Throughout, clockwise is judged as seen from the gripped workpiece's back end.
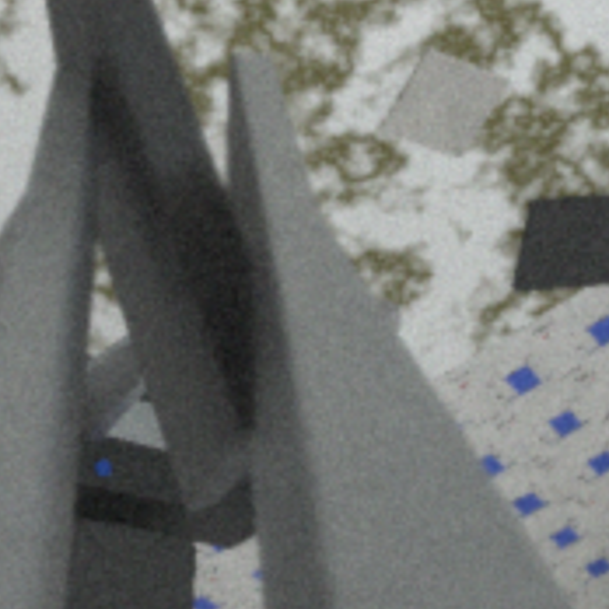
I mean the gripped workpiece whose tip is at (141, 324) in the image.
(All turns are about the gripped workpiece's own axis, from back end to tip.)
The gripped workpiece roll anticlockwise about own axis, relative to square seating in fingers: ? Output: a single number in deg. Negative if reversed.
18
